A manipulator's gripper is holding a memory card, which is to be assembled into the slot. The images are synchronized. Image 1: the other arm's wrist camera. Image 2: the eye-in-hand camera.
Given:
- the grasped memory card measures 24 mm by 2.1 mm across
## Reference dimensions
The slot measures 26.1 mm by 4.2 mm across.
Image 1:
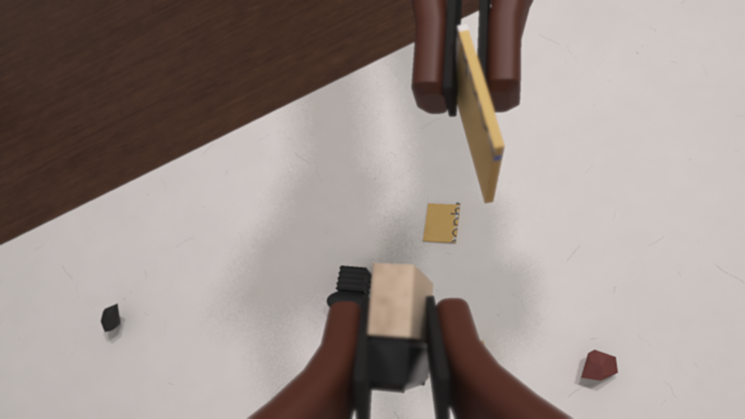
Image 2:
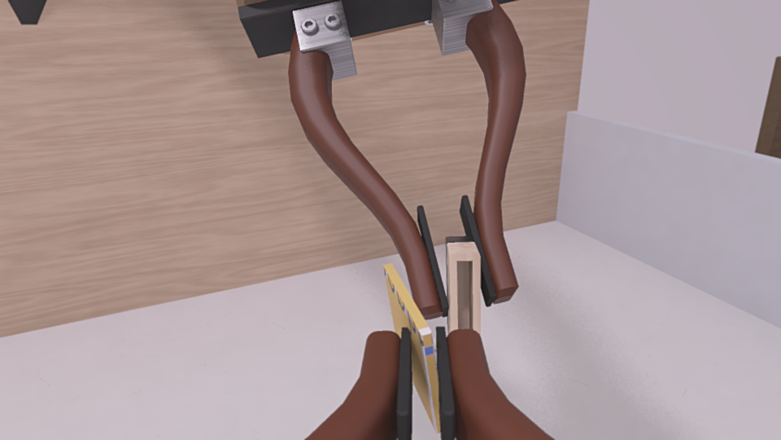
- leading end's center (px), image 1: [494, 177]
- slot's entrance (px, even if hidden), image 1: [406, 274]
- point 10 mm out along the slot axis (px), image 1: [408, 230]
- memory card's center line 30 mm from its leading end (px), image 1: [461, 67]
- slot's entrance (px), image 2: [465, 306]
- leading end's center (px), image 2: [394, 307]
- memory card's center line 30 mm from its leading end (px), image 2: [431, 379]
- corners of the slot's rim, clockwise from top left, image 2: [457, 261], [472, 261], [473, 350], [458, 350]
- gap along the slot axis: 20.1 mm
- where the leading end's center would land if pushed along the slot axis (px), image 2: [397, 283]
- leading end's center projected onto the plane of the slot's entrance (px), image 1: [491, 273]
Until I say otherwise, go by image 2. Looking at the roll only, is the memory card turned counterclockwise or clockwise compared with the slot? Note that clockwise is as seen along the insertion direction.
counterclockwise
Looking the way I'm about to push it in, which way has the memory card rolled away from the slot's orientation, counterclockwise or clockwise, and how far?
Counterclockwise, 8°.
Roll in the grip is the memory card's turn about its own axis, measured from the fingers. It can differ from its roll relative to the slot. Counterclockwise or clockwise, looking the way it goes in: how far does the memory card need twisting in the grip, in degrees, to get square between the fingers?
clockwise, 6 degrees
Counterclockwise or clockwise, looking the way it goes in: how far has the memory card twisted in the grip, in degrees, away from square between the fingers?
counterclockwise, 6 degrees
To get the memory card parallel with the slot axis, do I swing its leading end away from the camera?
yes
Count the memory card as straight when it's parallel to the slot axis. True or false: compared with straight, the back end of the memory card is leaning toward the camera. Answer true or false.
false
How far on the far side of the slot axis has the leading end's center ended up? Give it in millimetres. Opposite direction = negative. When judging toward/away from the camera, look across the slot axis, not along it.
-8.2
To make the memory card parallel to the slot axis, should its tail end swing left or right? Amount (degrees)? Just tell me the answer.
left, 15°
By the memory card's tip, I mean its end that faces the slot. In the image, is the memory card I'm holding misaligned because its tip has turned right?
No
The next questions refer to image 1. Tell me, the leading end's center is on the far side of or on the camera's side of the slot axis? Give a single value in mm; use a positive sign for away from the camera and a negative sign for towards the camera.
-9.2
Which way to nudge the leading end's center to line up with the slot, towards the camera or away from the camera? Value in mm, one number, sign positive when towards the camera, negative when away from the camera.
-9.2
